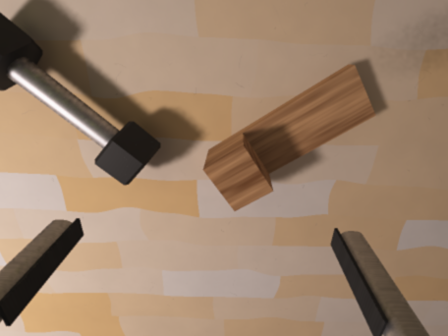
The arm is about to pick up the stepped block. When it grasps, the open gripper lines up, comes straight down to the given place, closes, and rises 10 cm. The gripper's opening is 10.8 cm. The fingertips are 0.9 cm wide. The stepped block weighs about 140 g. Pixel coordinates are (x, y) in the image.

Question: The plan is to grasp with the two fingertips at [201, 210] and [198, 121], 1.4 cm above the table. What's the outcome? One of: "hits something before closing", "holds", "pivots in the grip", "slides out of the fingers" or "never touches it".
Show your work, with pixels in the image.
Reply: Way in: clear.
Between the pads: nothing. They close 0.4 cm to the side of it.
Answer: never touches it
